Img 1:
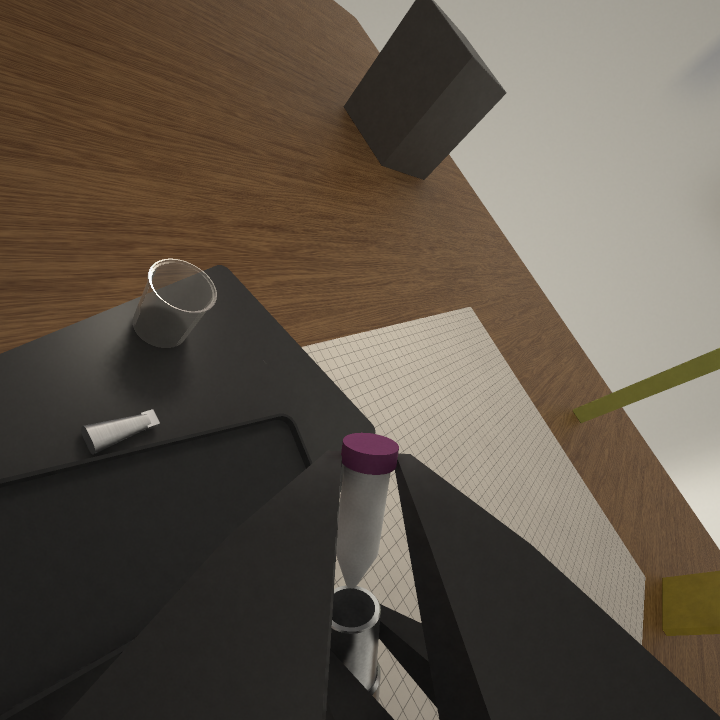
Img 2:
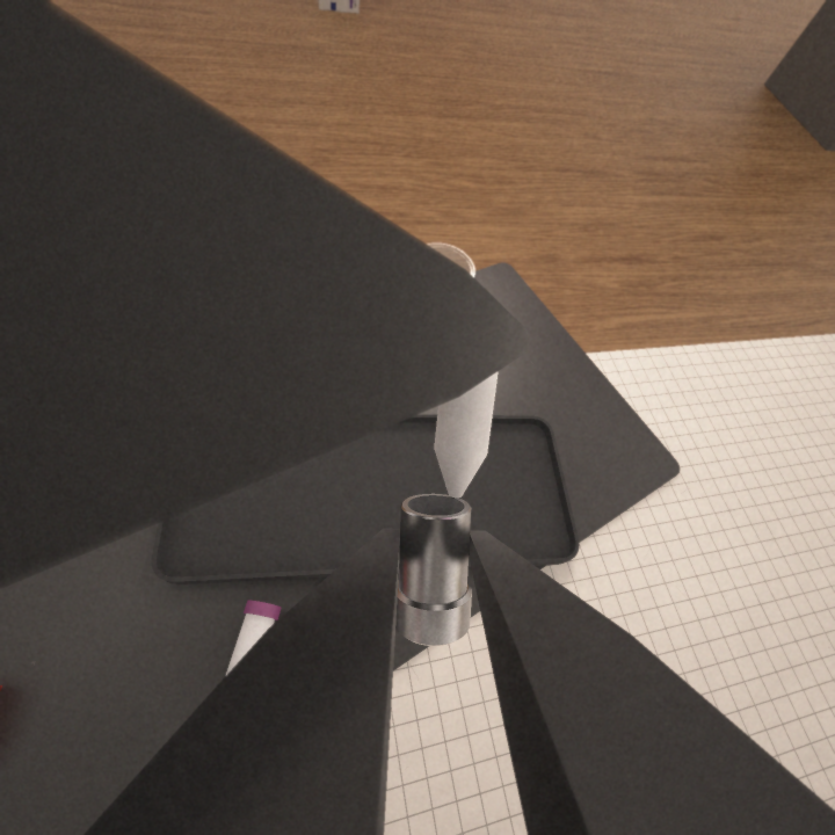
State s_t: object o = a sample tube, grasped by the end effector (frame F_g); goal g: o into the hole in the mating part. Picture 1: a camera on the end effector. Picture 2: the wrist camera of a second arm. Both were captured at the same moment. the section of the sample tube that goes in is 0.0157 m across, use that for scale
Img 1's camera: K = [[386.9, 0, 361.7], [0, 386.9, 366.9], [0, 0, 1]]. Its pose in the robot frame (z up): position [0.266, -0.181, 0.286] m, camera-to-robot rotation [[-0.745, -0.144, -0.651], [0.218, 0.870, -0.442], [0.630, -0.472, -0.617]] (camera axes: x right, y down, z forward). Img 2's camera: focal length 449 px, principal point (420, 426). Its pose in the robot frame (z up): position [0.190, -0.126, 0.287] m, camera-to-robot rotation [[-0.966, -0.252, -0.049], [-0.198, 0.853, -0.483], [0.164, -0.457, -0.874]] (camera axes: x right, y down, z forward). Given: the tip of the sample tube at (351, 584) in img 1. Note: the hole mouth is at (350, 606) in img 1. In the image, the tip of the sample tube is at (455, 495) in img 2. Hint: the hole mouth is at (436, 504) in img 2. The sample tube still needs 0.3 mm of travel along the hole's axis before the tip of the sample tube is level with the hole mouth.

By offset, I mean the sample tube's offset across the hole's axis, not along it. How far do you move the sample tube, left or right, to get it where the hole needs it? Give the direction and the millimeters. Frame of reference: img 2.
5.5 mm left

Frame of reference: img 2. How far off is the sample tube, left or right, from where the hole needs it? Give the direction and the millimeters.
5.5 mm right

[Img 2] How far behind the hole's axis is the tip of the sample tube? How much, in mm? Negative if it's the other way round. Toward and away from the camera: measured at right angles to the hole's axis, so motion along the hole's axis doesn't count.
8.1

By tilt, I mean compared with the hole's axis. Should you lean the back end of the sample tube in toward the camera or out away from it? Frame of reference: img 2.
away

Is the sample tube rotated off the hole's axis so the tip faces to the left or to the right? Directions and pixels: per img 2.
Left

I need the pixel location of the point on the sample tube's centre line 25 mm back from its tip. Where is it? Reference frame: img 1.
(360, 521)

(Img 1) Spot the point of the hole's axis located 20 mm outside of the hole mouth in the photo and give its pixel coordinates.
(353, 553)

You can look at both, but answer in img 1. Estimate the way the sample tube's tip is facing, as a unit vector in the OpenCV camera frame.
[-0.13, 0.97, 0.18]

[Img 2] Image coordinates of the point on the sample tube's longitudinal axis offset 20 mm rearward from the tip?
(462, 431)

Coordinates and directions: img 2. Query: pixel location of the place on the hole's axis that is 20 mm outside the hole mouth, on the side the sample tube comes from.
(438, 436)

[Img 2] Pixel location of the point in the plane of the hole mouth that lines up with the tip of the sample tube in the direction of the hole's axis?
(455, 496)

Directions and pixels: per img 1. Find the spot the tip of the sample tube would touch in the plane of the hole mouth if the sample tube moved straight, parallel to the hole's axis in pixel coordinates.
(351, 584)

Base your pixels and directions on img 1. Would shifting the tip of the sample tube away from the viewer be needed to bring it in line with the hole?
No
